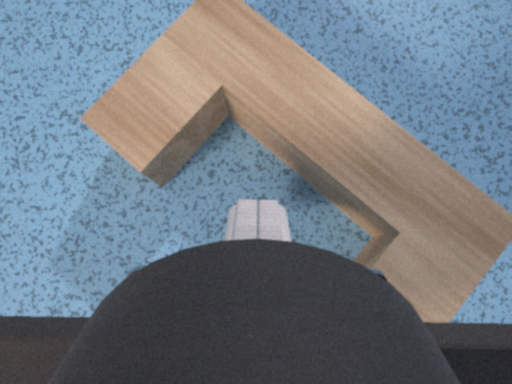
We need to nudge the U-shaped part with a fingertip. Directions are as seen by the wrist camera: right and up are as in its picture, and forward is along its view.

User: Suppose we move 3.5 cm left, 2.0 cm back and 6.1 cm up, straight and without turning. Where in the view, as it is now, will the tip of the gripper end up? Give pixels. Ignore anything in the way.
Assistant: (132, 3)

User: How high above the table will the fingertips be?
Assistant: 5.1 cm

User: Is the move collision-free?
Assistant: Yes.

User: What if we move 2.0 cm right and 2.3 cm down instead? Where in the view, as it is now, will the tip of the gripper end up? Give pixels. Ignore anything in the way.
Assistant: (317, 289)

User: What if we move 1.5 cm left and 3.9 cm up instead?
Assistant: (212, 101)

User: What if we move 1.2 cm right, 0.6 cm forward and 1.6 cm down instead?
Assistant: (292, 264)

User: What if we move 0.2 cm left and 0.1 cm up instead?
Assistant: (252, 216)
